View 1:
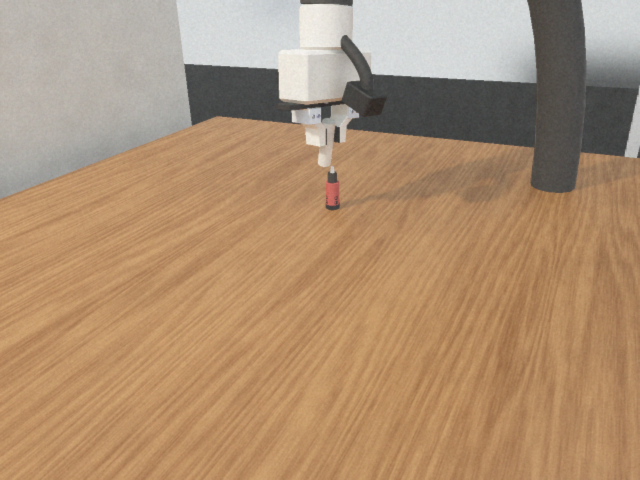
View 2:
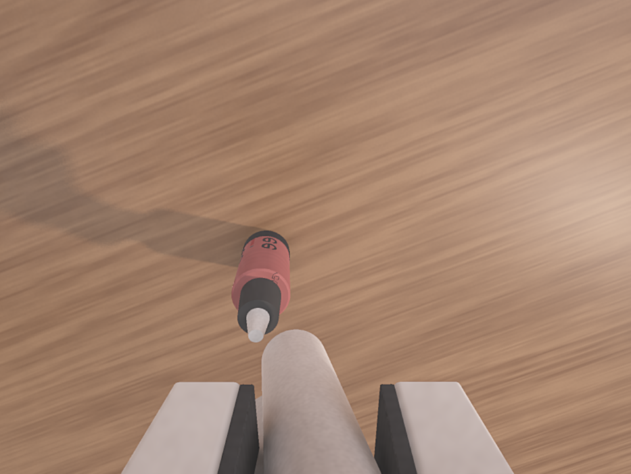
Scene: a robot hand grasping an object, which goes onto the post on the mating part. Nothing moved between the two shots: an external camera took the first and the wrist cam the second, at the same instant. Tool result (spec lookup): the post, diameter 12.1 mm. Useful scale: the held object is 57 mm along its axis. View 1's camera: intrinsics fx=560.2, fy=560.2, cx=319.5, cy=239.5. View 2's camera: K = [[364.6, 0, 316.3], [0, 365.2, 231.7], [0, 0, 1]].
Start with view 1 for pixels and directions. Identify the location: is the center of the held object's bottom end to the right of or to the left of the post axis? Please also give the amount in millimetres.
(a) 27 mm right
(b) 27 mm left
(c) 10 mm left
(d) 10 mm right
c
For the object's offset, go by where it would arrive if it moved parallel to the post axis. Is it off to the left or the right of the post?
left
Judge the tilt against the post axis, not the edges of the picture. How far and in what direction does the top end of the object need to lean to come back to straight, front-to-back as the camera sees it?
14° away from the camera
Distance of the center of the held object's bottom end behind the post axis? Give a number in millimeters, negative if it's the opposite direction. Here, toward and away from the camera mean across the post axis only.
-3
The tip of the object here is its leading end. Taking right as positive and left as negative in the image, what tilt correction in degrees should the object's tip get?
7°
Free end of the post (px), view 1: x=332, y=166
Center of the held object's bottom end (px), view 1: x=324, y=163
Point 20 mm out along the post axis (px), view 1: x=331, y=150
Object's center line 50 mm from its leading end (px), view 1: x=328, y=126
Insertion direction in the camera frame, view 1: [0.02, 0.90, 0.43]
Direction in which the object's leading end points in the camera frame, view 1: [-0.09, 0.77, 0.63]
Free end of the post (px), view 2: x=255, y=335
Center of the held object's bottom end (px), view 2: x=294, y=360
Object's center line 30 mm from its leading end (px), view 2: x=312, y=441
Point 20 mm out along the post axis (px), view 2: x=248, y=397
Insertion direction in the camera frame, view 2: [-0.08, -0.33, 0.94]
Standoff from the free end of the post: 5 mm
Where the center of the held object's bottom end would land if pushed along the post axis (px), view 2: x=293, y=348
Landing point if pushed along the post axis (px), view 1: x=324, y=167
